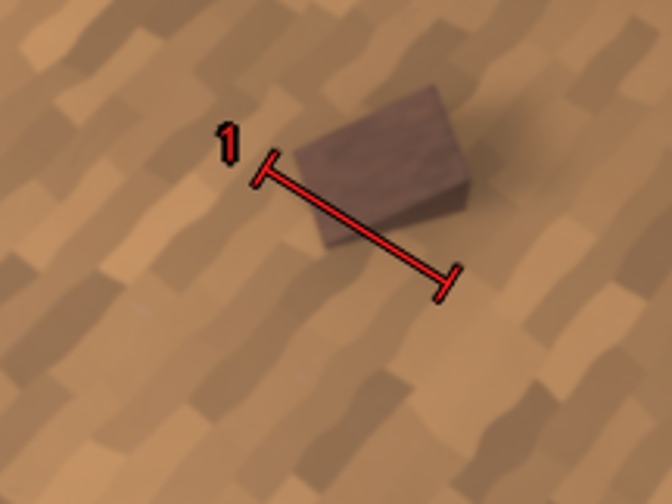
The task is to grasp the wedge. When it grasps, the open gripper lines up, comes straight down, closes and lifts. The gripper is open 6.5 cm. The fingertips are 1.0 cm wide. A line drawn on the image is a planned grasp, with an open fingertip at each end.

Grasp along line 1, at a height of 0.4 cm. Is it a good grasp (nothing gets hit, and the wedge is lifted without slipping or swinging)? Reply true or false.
false
